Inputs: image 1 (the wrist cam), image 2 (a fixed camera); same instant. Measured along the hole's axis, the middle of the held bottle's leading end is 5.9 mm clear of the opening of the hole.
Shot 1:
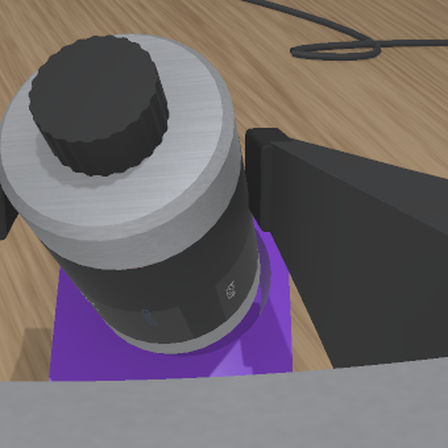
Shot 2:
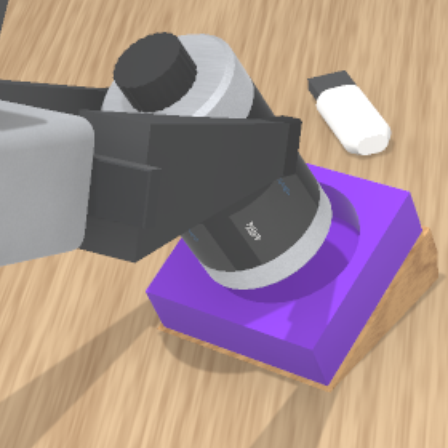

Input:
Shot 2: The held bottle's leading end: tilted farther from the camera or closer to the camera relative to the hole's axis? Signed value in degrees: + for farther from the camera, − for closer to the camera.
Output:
-8
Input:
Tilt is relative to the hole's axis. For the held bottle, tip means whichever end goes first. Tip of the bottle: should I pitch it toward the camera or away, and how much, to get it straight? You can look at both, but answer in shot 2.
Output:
Away, 8°
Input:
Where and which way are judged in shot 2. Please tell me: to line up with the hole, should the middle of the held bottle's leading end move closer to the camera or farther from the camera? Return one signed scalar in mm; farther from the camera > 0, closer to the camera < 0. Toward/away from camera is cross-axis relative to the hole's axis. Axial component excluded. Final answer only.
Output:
1
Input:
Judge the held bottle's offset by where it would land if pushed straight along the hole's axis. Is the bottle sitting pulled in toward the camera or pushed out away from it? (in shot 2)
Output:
Pulled in toward the camera, 1 mm.
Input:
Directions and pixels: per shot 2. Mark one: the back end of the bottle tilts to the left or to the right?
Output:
left
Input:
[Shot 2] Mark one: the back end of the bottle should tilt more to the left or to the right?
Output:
right
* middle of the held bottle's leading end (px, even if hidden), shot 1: x=176, y=274
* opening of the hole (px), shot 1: x=181, y=269
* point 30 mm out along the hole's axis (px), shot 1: x=187, y=225
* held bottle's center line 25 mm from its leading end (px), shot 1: x=160, y=238
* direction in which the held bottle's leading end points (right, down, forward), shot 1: [0.24, 0.51, 0.83]
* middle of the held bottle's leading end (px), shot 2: x=268, y=237
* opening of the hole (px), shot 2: x=283, y=239
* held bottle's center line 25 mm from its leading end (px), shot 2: x=237, y=191
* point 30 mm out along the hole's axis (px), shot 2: x=261, y=187
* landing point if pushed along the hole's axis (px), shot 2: x=273, y=247
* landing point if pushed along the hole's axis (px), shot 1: x=175, y=282
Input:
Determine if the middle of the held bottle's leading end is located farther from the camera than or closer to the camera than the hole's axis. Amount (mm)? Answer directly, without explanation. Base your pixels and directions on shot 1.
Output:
4 mm closer
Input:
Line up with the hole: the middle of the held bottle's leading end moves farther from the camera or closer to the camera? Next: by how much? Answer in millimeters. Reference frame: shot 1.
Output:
4 mm farther
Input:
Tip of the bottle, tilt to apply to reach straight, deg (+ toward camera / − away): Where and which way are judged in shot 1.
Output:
2°
